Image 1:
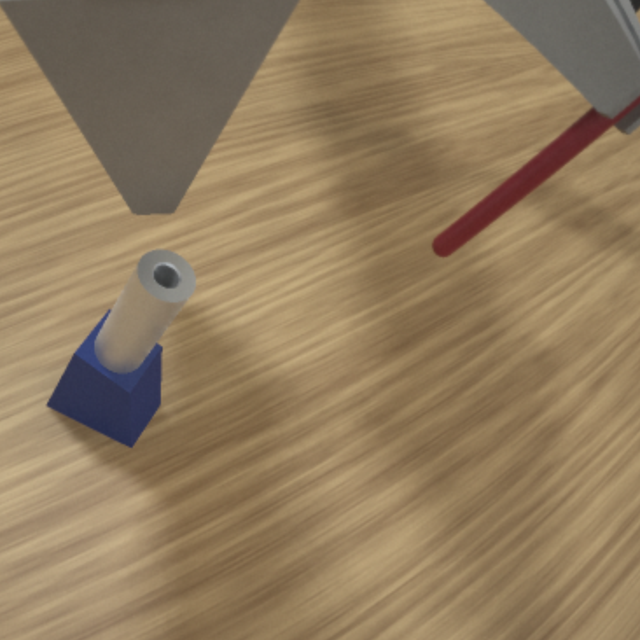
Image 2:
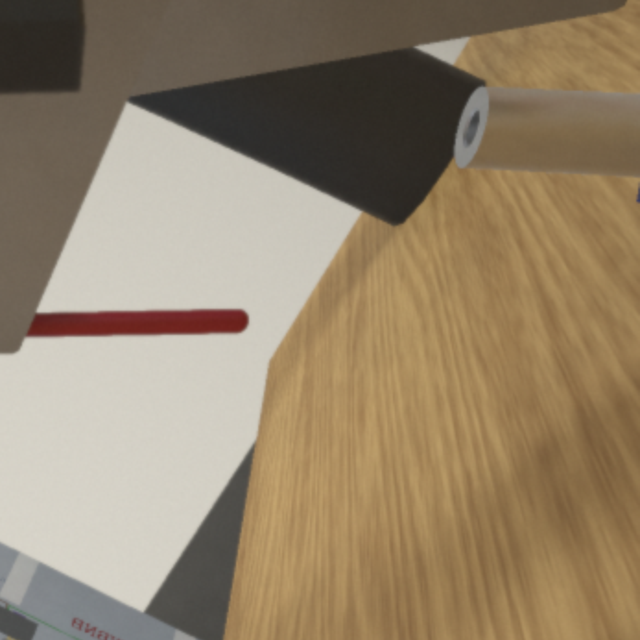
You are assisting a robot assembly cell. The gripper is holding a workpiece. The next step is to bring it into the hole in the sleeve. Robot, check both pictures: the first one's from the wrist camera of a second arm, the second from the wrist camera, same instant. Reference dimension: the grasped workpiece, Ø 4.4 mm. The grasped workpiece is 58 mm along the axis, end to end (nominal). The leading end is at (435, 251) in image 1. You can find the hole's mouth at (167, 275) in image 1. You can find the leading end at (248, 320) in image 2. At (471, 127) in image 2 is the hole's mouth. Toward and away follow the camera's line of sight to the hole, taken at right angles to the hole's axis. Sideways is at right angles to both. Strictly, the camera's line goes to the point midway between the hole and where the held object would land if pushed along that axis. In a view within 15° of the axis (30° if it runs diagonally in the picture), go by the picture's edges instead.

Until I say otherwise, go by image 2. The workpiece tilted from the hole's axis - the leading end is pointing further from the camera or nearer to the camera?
further
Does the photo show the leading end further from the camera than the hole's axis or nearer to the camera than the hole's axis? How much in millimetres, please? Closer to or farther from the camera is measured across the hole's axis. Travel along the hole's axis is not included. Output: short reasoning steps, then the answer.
Image 2: leading end at (248, 320), hole at (471, 127)
Image 1: leading end at (435, 251), hole at (167, 275)
Let g be the gap along the axis, d the offset away from image 2's camera, and s the offset downward in image 2
s ≈ 34.8 mm
In image 2 it looks 28.4 mm out along the axis: 0.94 g + 0.33 d - 0.03 s = 28.4
In image 1 it looks 31.6 mm out along the axis: 0.64 g - 0.73 d - 0.26 s = 31.6
Solving: g = 38.9 mm, d = -21.6 mm
=> nearer, 21.6 mm
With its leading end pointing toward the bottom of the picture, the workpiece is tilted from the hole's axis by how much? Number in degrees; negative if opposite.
-4
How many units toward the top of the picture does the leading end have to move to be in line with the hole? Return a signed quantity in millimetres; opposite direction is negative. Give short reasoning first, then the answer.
Leading end at (248, 320), hole at (471, 127)
Gap along the axis ≈ 38.8 mm
Pushed straight in, it lands at (467, 335)
Its miss has a component of 210.6 px toward the bottom of the picture
Scale that way ≈ 6.05 px/mm
Offset = 210.6 / 6.05 = 34.8 mm
=> +34.8
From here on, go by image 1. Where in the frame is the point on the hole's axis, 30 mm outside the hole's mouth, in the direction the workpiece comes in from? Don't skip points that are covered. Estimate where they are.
(223, 187)
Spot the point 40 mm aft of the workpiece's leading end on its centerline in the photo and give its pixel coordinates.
(596, 121)
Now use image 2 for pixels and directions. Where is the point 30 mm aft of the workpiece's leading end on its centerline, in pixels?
(84, 324)
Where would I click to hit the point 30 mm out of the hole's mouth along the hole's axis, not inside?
(307, 119)
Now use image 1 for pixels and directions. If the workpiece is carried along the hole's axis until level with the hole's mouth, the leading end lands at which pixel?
(329, 345)
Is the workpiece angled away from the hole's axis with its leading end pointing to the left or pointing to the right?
left
